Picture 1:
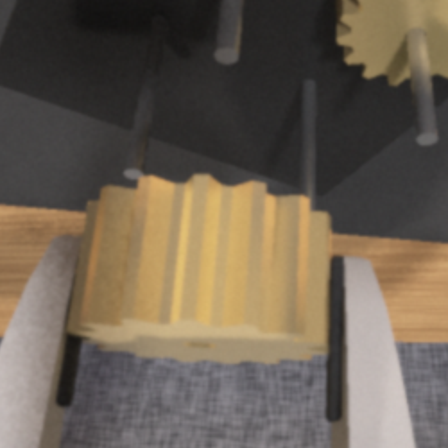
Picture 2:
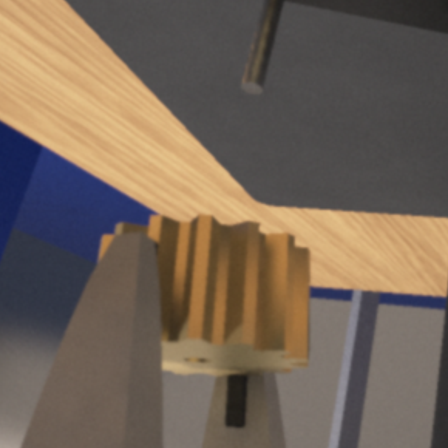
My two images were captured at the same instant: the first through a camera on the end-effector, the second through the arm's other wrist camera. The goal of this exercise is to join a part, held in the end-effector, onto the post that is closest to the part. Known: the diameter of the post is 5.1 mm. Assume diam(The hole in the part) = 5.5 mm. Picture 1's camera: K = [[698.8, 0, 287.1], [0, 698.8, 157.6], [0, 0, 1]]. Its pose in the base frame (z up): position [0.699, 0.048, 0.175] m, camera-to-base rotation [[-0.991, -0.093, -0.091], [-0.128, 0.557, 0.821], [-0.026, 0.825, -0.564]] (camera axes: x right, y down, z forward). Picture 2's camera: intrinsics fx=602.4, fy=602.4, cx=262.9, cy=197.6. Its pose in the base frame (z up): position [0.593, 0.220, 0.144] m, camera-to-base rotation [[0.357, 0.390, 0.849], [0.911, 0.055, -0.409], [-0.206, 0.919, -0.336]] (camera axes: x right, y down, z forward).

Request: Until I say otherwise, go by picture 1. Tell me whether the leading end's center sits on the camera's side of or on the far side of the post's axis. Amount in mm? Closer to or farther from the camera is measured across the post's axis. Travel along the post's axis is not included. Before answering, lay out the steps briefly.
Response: Picture 1: leading end at (211, 221), post at (226, 56)
Picture 2: leading end at (207, 253), post at (251, 88)
Let g be the gap along the axis, d the offset away from picture 1's camera, and s the offset to the right in picture 1
s ≈ 0.3 mm
In picture 1 it looks 29.4 mm out along the axis: 0.74 g + 0.67 d = 29.4
In picture 2 it looks 35.1 mm out along the axis: 0.87 g - 0.24 d - 0.43 s = 35.1
Solving: g = 40.3 mm, d = -0.6 mm
Answer: 0.6 mm to the camera's side
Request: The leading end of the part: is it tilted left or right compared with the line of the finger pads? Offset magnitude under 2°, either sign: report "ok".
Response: ok
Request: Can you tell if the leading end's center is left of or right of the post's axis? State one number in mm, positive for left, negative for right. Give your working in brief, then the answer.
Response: Leading end at (211, 221), post at (226, 56)
Gap along the axis ≈ 40.3 mm
Pushed straight on, it lands at (228, 54)
Its miss has a component of 1.4 px right
Scale that way ≈ 4.75 px/mm
Offset = 1.4 / 4.75 = 0.3 mm
Answer: -0.3
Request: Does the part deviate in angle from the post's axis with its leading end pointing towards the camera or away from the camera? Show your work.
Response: If it were straight, the part would be seen about 61° from end-on
It's seen about 71° from end-on
Its rear end leans 71 - 61 = 10° away from the camera, so its leading end points towards the camera
Answer: Towards
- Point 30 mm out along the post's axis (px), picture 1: (214, 174)
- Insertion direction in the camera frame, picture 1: [0.03, -0.83, 0.56]
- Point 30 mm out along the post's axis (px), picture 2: (222, 208)
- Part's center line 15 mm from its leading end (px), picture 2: (201, 325)
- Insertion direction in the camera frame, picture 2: [0.21, -0.92, 0.34]
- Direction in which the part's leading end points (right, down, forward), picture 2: [0.04, -0.91, 0.41]
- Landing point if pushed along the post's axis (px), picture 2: (248, 87)
